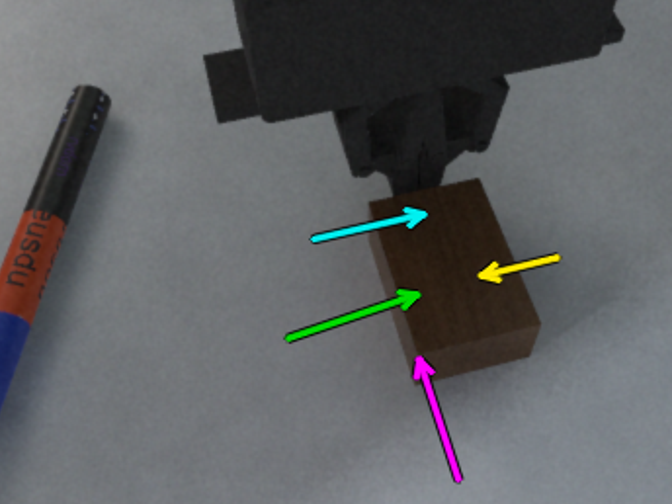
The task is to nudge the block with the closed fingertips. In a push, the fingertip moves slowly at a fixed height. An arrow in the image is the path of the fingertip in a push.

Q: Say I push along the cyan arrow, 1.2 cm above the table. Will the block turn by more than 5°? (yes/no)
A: yes
